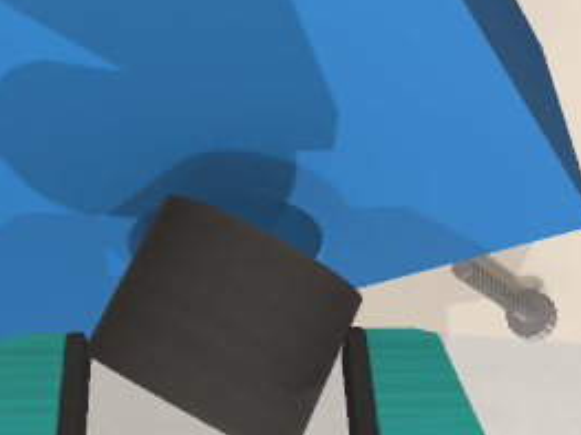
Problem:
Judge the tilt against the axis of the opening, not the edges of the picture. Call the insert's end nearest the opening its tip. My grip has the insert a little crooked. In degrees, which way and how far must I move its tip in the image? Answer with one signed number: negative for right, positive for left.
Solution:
29°

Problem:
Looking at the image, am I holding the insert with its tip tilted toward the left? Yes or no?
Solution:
No

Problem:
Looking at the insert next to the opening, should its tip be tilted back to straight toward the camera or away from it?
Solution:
Its tip should be tilted back away from the camera.

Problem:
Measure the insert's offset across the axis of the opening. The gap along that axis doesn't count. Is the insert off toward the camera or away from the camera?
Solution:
toward the camera

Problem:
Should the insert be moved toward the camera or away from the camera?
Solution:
away from the camera

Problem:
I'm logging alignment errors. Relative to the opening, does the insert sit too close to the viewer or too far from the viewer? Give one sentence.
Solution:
It sits too close to the viewer.

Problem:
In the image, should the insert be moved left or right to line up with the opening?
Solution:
Left
